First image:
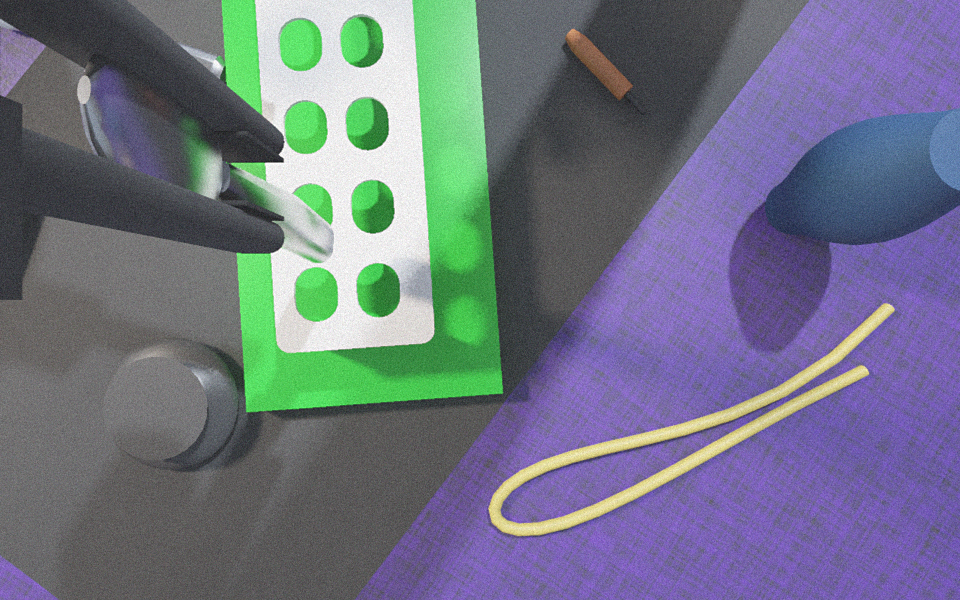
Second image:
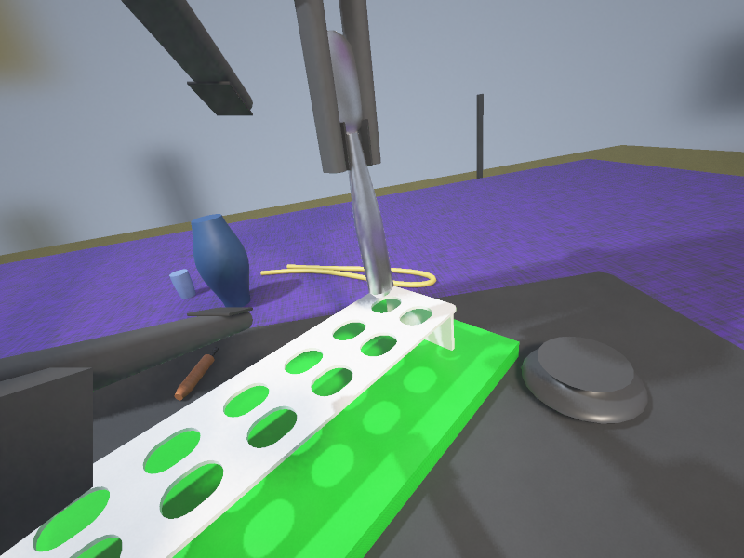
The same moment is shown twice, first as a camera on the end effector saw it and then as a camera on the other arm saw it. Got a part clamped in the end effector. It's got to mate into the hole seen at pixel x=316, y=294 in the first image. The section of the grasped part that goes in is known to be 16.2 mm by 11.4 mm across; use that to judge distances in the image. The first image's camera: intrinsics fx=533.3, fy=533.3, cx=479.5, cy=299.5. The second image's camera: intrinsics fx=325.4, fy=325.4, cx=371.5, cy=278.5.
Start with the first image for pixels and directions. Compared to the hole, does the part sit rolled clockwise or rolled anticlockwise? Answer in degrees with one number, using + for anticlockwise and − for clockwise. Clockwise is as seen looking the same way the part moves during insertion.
-6

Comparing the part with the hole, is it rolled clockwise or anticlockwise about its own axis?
clockwise

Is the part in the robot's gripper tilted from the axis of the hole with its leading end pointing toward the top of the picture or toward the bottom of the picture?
down

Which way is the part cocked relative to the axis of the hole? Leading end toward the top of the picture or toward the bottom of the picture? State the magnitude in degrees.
down, 2°

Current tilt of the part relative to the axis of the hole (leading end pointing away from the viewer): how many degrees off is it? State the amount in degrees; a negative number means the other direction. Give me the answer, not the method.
1

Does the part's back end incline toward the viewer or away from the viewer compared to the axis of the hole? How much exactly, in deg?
toward, 1°

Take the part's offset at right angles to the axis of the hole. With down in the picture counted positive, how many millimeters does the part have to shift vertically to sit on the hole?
19.9 mm

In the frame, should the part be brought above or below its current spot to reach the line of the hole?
Below

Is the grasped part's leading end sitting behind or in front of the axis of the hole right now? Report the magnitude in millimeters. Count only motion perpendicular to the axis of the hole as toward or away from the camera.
in front, 2.6 mm

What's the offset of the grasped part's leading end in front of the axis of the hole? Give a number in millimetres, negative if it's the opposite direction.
2.6
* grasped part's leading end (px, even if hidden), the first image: [320, 243]
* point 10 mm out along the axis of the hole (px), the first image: [309, 293]
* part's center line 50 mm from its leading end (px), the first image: [277, 215]
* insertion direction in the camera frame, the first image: [-0.02, 0.02, 1.00]
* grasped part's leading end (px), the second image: [382, 293]
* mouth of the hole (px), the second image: [415, 315]
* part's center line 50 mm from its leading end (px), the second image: [366, 213]
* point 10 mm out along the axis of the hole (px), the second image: [414, 301]
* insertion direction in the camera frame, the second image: [0.14, 0.89, 0.44]
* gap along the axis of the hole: 22.2 mm
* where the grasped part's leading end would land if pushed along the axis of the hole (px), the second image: [386, 324]
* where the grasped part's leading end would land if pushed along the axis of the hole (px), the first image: [335, 250]

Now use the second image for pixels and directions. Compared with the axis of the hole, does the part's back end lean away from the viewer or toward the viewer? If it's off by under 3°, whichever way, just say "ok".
ok

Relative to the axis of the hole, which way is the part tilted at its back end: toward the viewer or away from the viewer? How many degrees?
0°
